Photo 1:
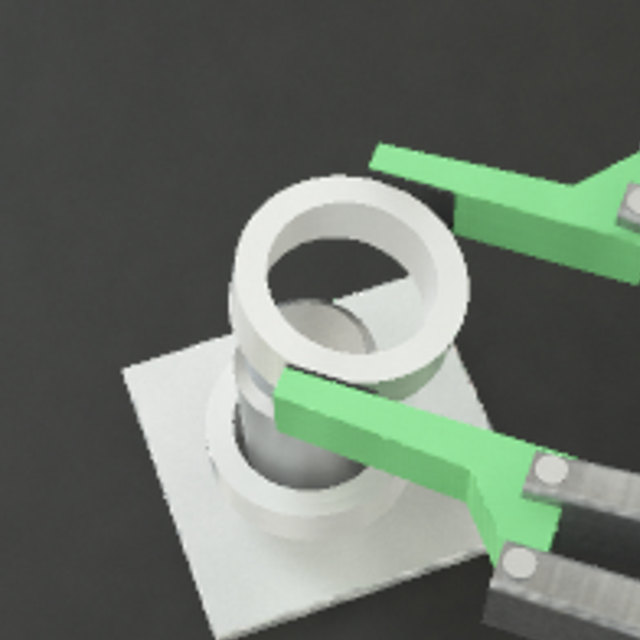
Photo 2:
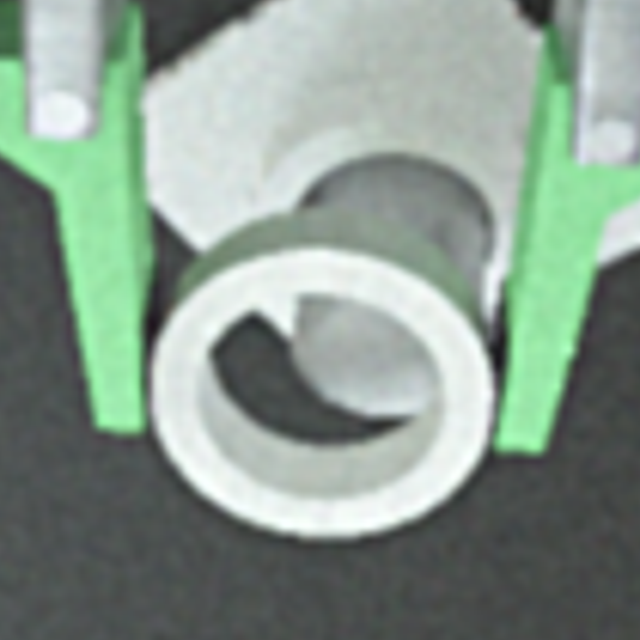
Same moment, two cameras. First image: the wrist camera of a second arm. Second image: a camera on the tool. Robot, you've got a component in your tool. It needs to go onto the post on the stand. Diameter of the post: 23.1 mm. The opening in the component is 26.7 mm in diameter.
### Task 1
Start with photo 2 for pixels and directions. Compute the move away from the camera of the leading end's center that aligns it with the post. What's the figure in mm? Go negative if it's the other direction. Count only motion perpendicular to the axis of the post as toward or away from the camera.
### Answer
3.9
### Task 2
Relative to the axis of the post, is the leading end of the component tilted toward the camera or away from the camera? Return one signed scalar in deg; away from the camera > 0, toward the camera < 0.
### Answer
10.5
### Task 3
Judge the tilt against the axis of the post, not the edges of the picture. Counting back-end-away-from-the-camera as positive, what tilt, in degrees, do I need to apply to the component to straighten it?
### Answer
10.5 degrees
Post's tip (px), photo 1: (305, 354)
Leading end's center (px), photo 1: (342, 309)
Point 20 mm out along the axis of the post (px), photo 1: (299, 284)
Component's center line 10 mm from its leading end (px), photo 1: (352, 276)
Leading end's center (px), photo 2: (326, 351)
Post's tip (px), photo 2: (392, 357)
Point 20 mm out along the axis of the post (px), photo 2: (391, 488)
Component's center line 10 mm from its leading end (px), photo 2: (320, 402)
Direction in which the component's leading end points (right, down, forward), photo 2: [0.08, -0.51, 0.86]
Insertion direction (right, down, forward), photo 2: [0.06, -0.66, 0.75]
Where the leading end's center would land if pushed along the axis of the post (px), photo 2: (327, 330)
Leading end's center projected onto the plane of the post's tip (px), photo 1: (342, 321)
